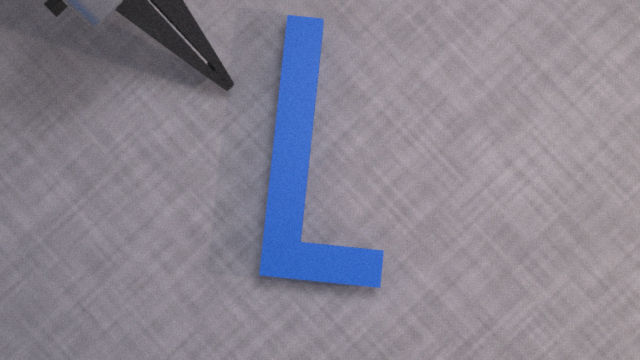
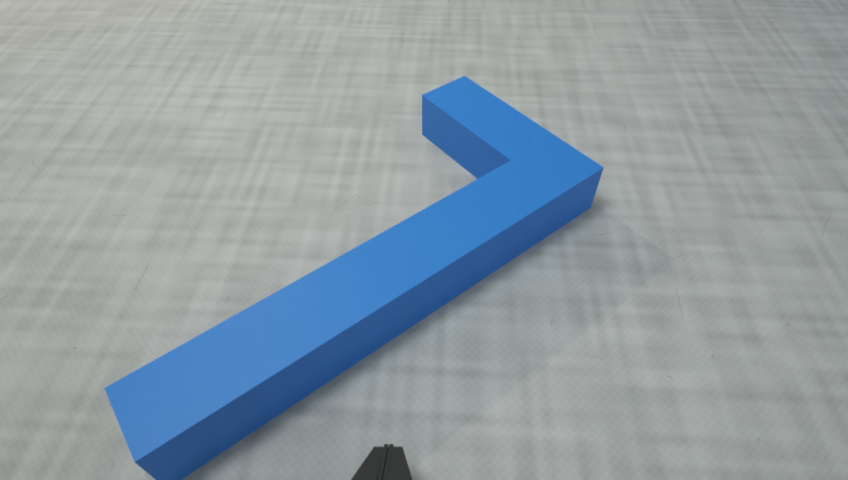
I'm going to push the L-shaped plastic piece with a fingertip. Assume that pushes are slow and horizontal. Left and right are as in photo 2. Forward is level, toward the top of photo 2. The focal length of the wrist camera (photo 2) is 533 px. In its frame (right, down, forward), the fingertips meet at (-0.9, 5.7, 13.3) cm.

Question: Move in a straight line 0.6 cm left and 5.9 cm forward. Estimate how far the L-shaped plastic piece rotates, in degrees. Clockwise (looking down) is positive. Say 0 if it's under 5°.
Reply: 10

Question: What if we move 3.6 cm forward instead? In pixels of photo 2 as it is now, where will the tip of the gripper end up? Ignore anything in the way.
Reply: (394, 341)

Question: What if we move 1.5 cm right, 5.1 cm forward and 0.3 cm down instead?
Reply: (443, 303)
